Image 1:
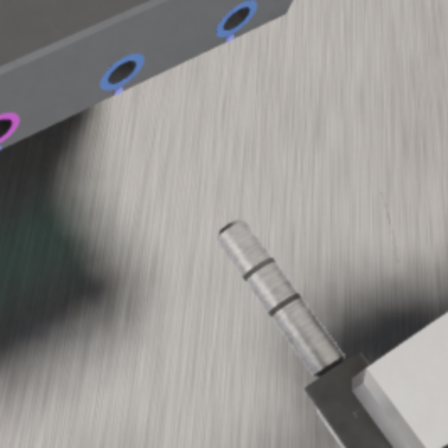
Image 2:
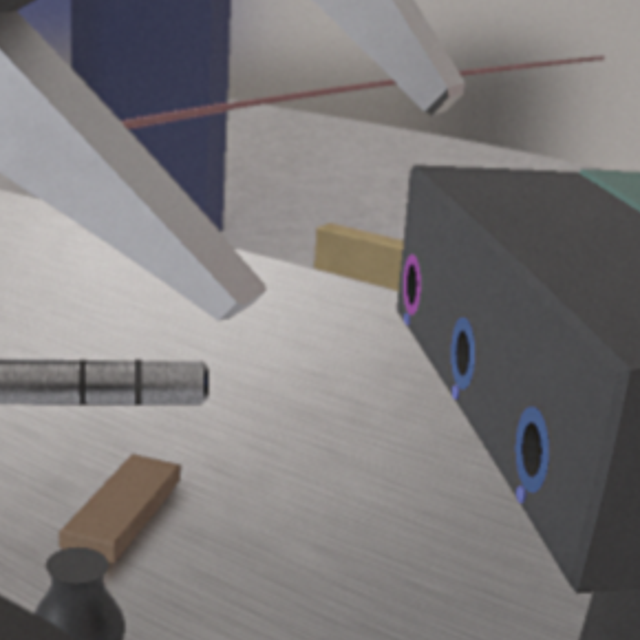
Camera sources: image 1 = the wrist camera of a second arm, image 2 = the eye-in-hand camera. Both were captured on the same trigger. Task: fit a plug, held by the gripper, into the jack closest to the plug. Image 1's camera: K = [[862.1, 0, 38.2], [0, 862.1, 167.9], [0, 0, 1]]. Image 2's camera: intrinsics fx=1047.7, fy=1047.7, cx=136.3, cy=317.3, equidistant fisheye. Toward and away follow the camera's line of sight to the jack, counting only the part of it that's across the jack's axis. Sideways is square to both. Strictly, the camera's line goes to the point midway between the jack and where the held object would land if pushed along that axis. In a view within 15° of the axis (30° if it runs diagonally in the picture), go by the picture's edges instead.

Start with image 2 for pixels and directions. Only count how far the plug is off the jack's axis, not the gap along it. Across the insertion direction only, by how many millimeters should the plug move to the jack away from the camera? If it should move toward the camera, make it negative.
-1.5 mm
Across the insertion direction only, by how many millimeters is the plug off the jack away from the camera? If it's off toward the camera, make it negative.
+1.5 mm
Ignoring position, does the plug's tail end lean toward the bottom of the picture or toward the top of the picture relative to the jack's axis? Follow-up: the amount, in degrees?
0 deg
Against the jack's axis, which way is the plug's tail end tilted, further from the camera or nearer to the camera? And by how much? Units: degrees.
Further, 1 deg
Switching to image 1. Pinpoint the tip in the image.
(228, 227)
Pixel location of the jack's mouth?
(122, 72)
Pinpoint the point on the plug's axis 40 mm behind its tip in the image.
(370, 423)
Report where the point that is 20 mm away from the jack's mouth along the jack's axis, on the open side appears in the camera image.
(181, 150)
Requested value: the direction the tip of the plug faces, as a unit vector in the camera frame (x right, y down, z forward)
[-0.49, -0.78, 0.39]
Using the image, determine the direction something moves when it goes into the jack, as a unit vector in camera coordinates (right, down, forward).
[-0.51, -0.76, 0.40]
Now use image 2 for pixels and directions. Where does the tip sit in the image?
(208, 382)
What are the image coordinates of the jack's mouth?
(462, 353)
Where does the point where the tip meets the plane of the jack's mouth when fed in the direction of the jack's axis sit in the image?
(459, 381)
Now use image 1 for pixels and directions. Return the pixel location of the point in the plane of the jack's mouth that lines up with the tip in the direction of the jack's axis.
(120, 83)
